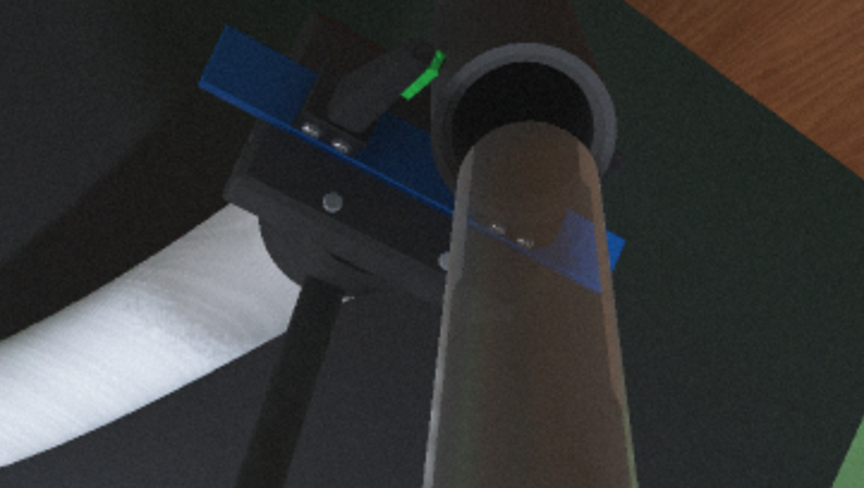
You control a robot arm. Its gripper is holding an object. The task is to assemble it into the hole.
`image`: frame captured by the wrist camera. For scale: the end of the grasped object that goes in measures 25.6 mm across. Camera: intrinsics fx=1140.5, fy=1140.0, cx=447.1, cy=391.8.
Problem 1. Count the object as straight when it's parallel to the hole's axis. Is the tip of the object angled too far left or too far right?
Too far right

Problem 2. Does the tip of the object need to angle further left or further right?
Further left

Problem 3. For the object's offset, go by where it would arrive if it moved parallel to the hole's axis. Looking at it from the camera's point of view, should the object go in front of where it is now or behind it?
front

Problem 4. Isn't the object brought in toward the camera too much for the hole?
No

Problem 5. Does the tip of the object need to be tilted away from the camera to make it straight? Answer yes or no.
yes

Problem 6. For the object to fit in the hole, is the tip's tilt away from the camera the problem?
No
